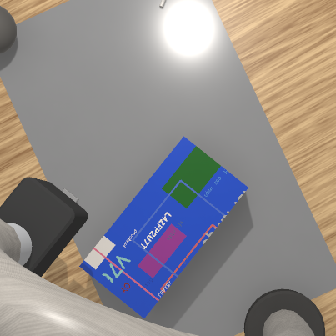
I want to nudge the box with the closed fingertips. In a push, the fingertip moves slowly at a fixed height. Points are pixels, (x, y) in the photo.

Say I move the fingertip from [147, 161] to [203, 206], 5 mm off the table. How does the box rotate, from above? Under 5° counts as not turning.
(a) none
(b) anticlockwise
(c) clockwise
c
